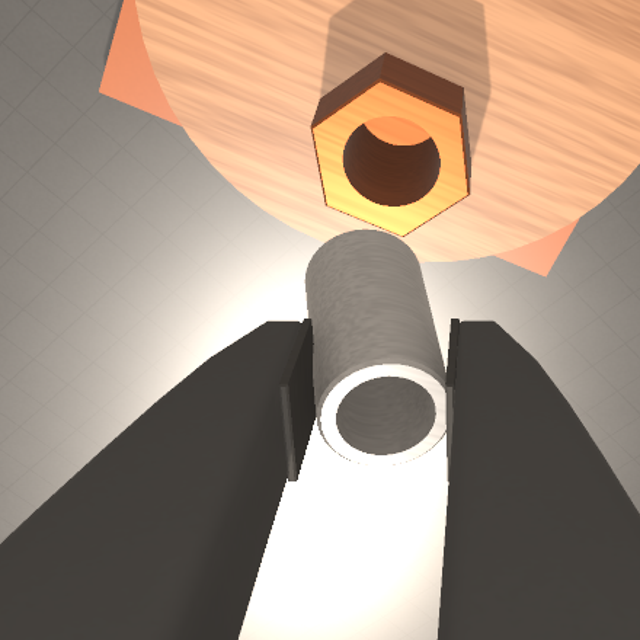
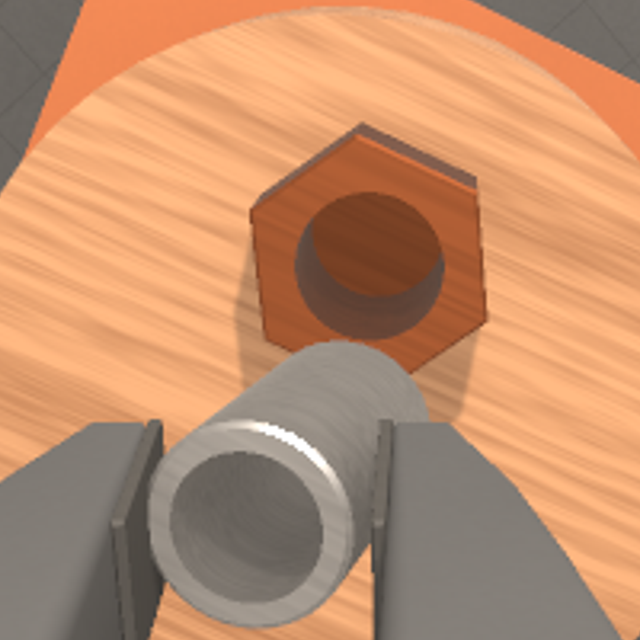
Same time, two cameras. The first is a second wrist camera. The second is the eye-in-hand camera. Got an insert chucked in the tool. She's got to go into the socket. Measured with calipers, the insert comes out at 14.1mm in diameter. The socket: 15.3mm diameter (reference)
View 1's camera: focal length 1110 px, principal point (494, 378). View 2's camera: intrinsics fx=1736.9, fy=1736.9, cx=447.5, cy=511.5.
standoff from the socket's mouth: 44.4 mm
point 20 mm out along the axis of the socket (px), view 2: (360, 306)
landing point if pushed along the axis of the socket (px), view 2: (367, 314)
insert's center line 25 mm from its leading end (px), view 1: (384, 406)
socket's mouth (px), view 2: (369, 267)

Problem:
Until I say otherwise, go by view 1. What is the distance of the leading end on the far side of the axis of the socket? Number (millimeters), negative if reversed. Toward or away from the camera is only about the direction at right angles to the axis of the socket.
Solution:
-4.9

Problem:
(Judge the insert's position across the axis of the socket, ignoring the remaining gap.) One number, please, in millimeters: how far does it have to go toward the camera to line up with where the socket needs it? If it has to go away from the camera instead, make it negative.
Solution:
-4.9 mm

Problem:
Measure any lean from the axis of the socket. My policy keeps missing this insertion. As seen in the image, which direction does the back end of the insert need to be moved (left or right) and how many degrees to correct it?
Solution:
Left, 10 degrees

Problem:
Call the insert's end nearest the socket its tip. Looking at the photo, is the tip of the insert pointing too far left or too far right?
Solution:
It's pointing too far left.
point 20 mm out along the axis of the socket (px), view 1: (381, 222)
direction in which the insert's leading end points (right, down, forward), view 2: [0.18, -0.29, 0.94]
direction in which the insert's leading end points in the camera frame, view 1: [-0.18, -0.59, 0.79]
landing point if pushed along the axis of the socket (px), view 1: (391, 132)
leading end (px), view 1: (363, 280)
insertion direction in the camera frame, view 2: [0.00, -0.31, 0.95]
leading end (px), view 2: (343, 429)
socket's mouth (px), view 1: (391, 162)

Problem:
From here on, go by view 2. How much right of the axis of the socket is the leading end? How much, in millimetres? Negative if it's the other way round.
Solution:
-0.2

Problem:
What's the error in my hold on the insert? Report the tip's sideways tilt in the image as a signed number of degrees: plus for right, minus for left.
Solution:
10°
